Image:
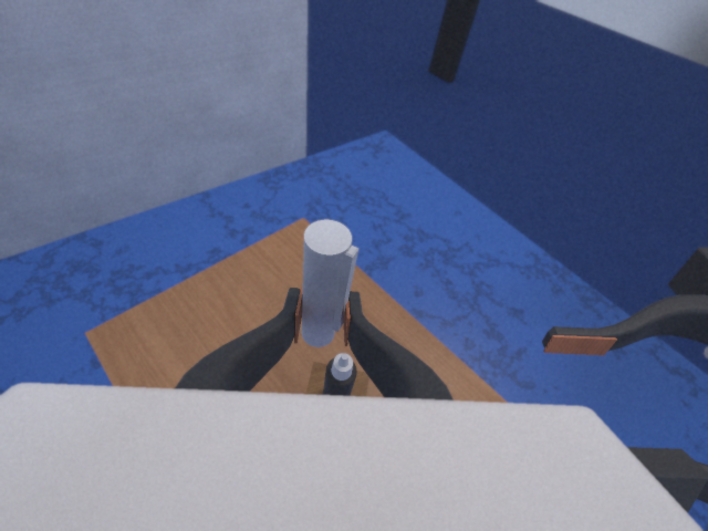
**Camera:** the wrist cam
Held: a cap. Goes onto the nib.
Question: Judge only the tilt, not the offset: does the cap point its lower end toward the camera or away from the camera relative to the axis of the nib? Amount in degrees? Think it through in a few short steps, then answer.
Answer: Lower end at (318, 332)
50 mm back along its center line: (326, 252)
If it were straight, that would be at (324, 252)
The difference has a component of 0.3 px away from the camera
At about 2.57 px/mm, that's 0.3 / 2.57 = 0.1 mm
Its upper end leans asin(0.1 / 50) = 0° that way
Answer: 0°
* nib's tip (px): (344, 356)
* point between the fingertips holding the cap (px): (323, 299)
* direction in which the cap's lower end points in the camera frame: [-0.12, 0.63, 0.77]
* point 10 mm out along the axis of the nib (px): (346, 346)
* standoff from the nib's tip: 21.5 mm
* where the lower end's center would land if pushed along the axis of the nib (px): (316, 354)
